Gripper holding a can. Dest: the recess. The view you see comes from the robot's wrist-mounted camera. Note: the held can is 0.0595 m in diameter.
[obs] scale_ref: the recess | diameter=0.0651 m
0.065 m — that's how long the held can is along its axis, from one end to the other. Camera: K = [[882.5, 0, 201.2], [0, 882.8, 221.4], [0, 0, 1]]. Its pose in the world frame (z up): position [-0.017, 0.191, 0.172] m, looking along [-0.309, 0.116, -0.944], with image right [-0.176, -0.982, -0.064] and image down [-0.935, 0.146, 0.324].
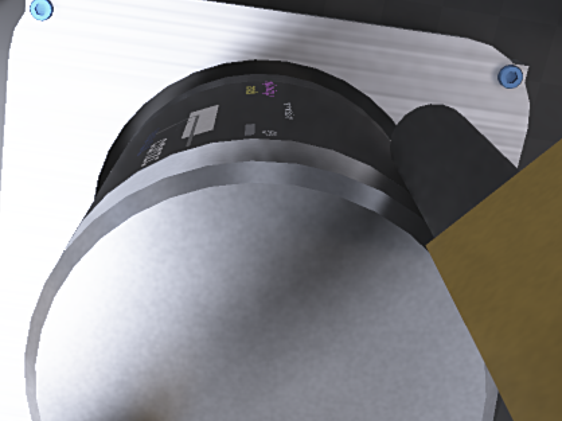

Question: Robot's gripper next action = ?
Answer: It's lined up and straight, so guide it straight in.

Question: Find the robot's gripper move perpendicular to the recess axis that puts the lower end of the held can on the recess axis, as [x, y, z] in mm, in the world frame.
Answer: [-0.5, 0.1, 0.0]

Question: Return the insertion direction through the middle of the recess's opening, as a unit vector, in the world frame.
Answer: [0.00, 0.00, -1.00]

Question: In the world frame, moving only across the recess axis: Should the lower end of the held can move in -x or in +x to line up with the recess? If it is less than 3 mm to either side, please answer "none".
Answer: none
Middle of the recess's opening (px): (258, 228)
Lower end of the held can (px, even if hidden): (258, 225)
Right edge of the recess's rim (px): (428, 229)
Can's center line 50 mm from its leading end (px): (257, 342)
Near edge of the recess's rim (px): (259, 59)
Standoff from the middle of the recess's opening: 0.2 mm
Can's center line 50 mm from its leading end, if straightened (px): (257, 343)
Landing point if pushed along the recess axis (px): (258, 225)
